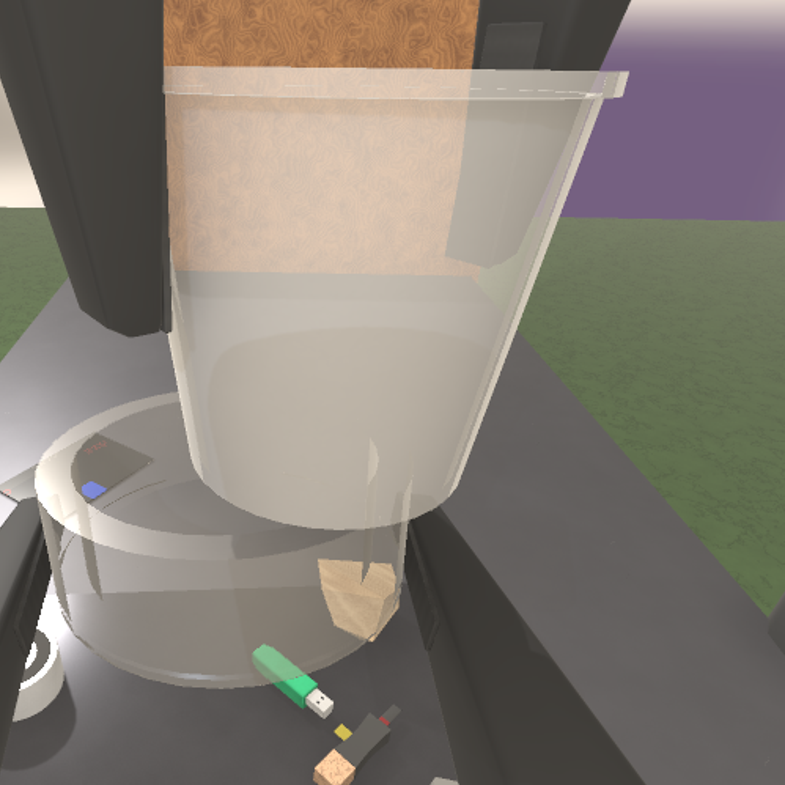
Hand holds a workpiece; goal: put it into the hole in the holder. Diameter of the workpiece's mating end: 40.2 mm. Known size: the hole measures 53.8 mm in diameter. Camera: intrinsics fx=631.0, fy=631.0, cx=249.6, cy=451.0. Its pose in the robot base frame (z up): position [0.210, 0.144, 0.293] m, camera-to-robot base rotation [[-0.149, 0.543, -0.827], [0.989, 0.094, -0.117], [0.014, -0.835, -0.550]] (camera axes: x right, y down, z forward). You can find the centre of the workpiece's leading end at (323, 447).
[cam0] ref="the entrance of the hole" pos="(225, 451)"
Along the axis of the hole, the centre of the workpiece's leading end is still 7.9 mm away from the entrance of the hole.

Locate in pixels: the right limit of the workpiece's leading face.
(457, 449)
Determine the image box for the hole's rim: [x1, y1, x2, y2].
[71, 396, 377, 535]
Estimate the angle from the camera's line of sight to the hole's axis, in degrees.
63.9°
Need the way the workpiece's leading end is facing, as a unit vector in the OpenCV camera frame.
[-0.01, 0.86, 0.52]
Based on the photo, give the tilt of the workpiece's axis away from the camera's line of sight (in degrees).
59.6°
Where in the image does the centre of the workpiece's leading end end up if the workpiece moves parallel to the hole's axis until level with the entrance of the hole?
(322, 492)
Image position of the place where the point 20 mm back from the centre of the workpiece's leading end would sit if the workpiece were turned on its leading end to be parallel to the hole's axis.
(327, 315)
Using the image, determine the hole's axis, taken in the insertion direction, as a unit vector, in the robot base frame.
[0.12, 0.06, -0.99]
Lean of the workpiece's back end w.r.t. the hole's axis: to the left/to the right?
right
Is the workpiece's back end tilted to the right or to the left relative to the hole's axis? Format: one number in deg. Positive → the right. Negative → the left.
+2.2
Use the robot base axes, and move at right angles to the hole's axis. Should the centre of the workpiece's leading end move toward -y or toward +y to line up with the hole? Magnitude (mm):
-y, 18 mm
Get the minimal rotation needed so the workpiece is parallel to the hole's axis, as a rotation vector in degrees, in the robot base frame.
[3, -5, 0]
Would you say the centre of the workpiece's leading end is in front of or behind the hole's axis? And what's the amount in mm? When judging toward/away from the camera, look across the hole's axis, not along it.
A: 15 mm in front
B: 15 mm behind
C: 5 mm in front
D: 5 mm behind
A
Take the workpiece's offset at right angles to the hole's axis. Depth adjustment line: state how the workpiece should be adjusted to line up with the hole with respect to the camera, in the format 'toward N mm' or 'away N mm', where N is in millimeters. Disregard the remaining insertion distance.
away 15 mm
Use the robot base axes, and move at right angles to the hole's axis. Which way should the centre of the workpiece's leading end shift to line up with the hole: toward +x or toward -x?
-x
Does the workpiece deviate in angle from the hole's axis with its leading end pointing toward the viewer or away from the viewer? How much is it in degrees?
away, 4.8°
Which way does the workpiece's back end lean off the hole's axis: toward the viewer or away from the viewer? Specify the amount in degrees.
toward, 4.8°
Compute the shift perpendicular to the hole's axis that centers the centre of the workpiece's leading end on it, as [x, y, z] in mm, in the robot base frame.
[-12.8, -17.9, -2.6]
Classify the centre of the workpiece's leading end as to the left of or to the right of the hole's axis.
right
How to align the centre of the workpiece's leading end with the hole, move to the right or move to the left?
left
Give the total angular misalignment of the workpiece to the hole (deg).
5.3°
